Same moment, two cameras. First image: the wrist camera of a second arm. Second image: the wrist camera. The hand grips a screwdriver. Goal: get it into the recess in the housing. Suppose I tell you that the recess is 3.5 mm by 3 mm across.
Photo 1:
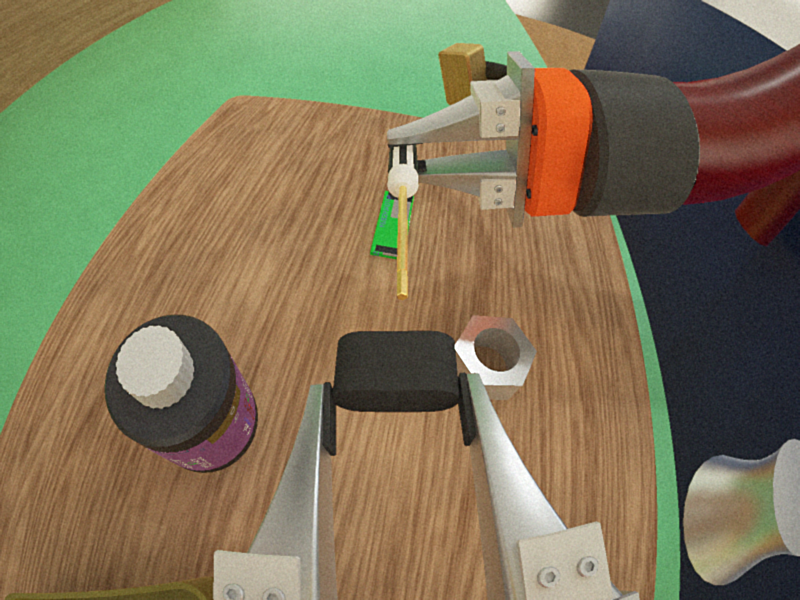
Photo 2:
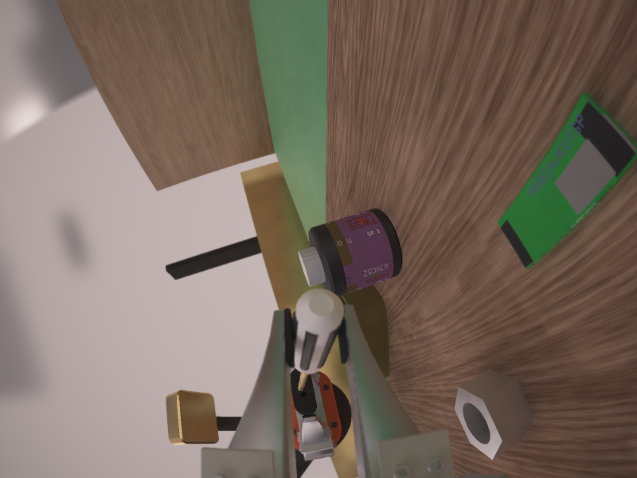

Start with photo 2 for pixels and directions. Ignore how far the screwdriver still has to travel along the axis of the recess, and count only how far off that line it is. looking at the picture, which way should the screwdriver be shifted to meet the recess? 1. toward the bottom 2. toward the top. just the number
1
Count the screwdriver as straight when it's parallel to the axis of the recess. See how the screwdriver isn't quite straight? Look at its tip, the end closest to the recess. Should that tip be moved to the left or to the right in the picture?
Right
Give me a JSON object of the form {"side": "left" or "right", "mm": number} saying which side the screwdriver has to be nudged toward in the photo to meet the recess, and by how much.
{"side": "right", "mm": 1}
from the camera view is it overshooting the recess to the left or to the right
to the left
